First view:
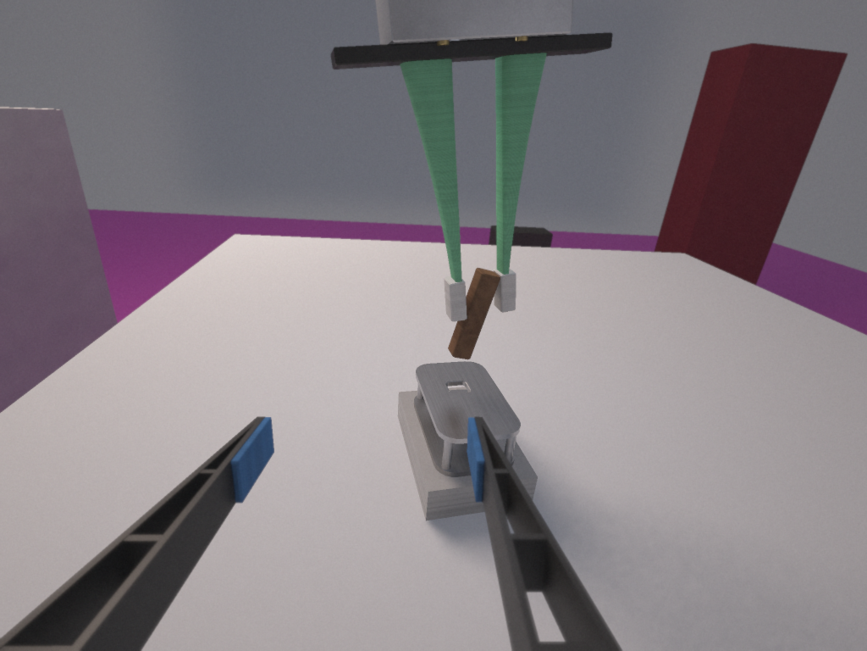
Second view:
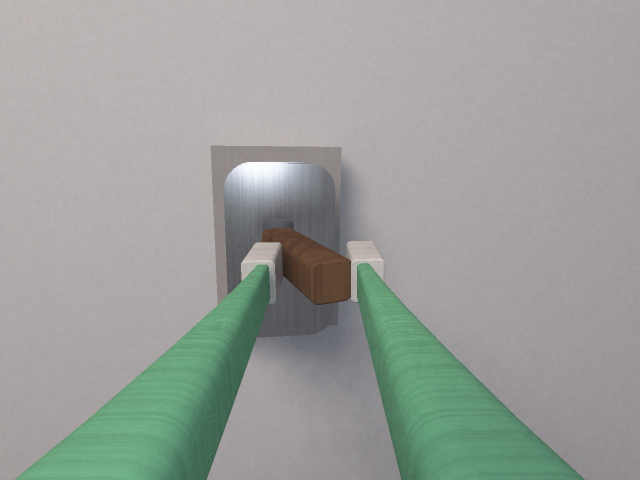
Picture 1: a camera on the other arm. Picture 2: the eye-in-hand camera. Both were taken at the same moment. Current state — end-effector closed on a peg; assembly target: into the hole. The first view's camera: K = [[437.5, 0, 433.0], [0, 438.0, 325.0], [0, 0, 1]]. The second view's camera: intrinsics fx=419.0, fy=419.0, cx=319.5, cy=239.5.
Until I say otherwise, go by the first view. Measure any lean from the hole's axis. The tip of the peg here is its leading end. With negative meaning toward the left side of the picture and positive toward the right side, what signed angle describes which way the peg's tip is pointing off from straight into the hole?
-13°

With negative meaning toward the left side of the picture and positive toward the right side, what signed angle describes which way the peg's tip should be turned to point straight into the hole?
+13°

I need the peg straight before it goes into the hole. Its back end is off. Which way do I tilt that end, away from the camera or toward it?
Toward the camera.

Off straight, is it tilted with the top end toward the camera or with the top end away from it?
Top away

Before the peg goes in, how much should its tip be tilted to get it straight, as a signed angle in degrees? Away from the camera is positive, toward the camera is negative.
+5°

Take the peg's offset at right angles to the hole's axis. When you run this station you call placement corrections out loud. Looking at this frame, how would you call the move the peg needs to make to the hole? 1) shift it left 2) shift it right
2
